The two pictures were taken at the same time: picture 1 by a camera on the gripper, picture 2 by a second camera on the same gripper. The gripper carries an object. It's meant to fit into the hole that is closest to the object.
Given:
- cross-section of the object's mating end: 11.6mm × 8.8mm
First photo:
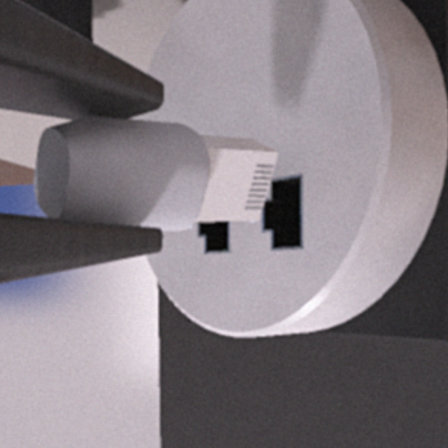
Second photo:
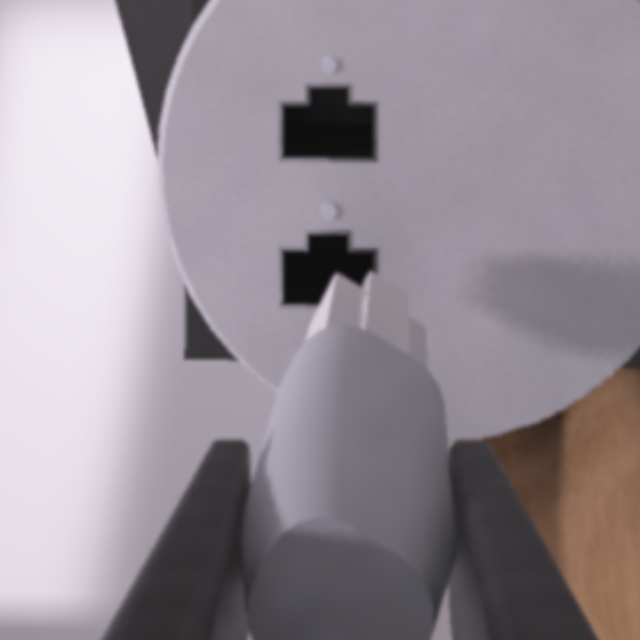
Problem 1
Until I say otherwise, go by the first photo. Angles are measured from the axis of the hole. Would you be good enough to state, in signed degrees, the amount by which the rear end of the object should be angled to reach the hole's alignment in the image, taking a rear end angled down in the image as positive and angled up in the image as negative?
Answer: -3°
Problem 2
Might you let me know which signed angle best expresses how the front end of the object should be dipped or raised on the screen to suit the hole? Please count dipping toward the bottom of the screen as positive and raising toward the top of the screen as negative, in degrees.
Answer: +3°
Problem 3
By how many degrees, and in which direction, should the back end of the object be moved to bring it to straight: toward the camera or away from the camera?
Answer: 3°, toward the camera
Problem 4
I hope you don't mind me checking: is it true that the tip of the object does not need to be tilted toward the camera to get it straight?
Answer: Yes
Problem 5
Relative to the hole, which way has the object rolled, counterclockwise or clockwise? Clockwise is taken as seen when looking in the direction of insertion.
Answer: Clockwise
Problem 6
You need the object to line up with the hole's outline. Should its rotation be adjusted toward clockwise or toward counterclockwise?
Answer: It should be adjusted toward counterclockwise.
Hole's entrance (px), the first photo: (286, 213)
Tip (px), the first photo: (257, 179)
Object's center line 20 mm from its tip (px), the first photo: (154, 176)
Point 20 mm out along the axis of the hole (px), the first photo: (196, 207)
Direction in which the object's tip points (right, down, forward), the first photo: [0.82, -0.08, 0.57]
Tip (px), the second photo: (367, 324)
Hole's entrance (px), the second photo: (328, 278)
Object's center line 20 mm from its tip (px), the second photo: (356, 443)
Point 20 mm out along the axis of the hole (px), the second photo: (316, 382)
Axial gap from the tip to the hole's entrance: 8.0 mm
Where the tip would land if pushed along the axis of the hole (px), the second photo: (368, 287)
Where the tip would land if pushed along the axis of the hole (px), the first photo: (291, 183)
